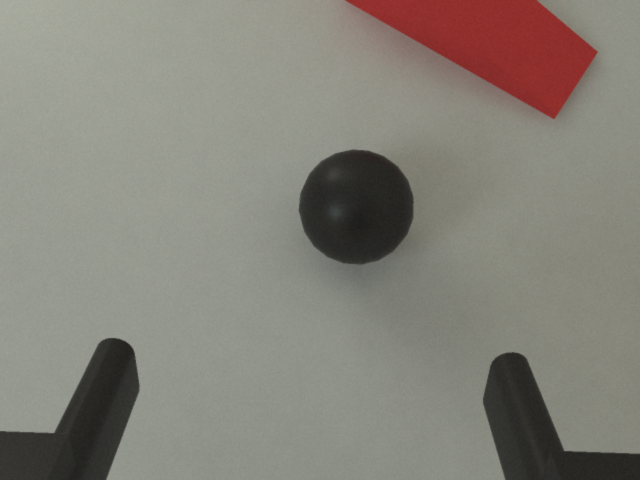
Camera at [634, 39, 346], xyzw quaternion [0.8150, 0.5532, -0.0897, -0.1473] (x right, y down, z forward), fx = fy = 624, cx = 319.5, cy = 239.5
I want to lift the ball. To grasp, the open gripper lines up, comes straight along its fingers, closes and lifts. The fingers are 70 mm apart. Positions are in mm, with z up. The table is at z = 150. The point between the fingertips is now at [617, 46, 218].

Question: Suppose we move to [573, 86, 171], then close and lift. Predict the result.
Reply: It's held firmly, and lifts cleanly.
